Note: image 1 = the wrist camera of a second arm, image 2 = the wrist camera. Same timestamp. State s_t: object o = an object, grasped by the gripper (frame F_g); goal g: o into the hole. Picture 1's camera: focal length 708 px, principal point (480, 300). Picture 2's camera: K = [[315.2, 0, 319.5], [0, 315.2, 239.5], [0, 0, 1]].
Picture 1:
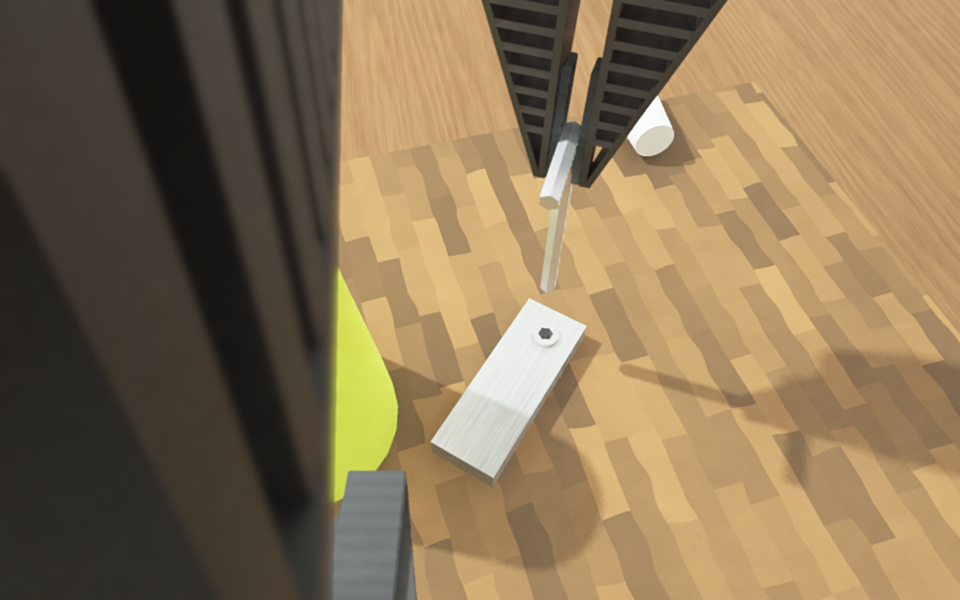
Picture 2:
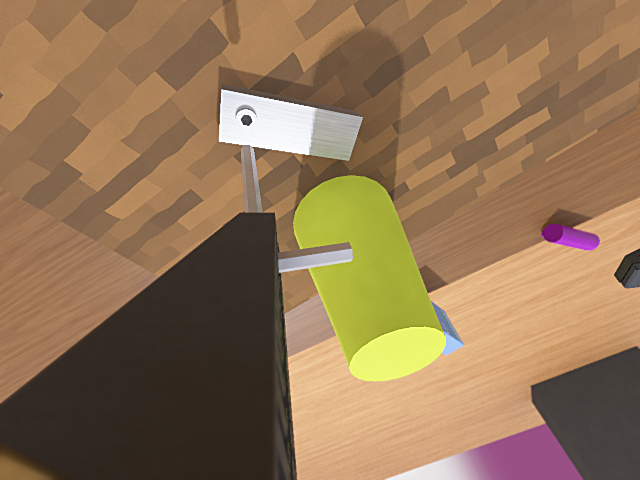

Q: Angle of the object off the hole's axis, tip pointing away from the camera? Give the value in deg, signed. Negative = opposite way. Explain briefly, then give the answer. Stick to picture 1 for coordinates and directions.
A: If it were straight, the object would be seen about 37° from end-on
It's seen about 35° from end-on
Its back end leans 37 - 35 = 2° nearer to the camera, so its tip points further from the camera
Final answer: 2

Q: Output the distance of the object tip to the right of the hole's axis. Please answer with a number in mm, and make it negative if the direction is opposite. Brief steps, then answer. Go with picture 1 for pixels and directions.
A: Tip at (547, 286), hole at (545, 333)
Gap along the axis ≈ 28.6 mm
Pushed straight in, it lands at (540, 331)
Its miss has a component of 5.0 px to the left
Scale that way ≈ 2.65 px/mm
Offset = 5.0 / 2.65 = 1.9 mm
Final answer: -1.9

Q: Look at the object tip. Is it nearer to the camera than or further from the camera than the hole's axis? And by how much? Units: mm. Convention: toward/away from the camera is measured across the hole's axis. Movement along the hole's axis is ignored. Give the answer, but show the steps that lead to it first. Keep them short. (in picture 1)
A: Picture 1: tip at (547, 286), hole at (545, 333)
Picture 2: tip at (247, 149), hole at (246, 120)
Let g be the gap along the axis, d the offset away from picture 1's camera, and s the offset to the right in picture 1
s ≈ -1.9 mm
In picture 1 it looks 16.1 mm out along the axis: 0.55 g + 0.84 d + 0.01 s = 16.1
In picture 2 it looks -0.1 mm across the axis (right is positive): -0.98 d - 0.22 s = -0.1
Solving: g = 28.5 mm, d = 0.5 mm
Final answer: Further, 0.5 mm

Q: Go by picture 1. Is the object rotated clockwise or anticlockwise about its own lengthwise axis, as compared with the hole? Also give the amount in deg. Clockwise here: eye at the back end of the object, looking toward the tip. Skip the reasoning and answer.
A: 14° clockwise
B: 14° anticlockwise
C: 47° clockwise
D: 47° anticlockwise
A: B
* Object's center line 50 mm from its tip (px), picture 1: (562, 187)
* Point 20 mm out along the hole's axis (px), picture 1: (550, 303)
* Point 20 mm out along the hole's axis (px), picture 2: (247, 136)
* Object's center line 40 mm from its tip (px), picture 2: (252, 201)
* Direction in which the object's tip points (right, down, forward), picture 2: [-0.21, -0.64, 0.74]
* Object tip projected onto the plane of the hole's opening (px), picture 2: (246, 124)

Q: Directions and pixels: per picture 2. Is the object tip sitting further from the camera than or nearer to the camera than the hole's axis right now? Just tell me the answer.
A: Further

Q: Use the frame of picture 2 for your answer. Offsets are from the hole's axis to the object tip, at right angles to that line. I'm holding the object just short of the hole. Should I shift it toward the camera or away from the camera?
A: I should shift it toward the camera.
